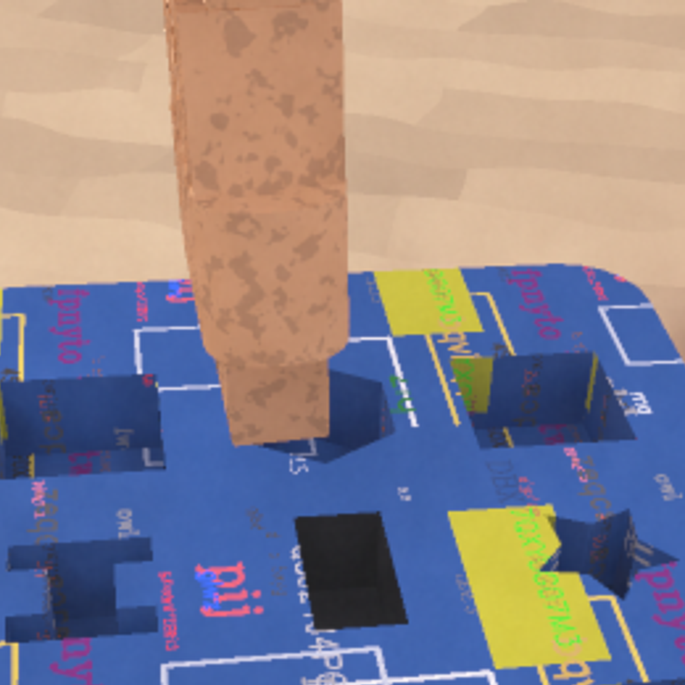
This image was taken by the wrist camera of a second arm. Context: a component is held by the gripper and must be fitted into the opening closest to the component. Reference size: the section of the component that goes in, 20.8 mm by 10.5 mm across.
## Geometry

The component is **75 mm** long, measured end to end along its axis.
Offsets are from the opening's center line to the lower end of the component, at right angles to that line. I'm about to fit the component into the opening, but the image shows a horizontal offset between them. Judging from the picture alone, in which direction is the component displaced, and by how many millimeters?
Left, 10 mm.
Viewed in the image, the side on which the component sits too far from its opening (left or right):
Left
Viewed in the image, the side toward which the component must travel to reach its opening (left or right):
Right
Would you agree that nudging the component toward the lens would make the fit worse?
Yes
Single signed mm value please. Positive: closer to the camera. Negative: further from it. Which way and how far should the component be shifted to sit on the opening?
-1
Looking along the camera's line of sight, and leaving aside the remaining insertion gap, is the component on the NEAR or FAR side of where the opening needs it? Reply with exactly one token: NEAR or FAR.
NEAR
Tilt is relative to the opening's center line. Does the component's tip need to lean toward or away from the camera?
It needs to lean away from the camera.
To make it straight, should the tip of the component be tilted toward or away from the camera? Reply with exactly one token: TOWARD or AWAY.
AWAY
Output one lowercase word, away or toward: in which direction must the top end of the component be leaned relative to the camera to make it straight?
toward
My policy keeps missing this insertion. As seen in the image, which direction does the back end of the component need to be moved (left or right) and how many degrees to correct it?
Right, 2 degrees
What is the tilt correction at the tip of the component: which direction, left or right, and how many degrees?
Left, 2°
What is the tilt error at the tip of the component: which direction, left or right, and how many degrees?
Right, 2°
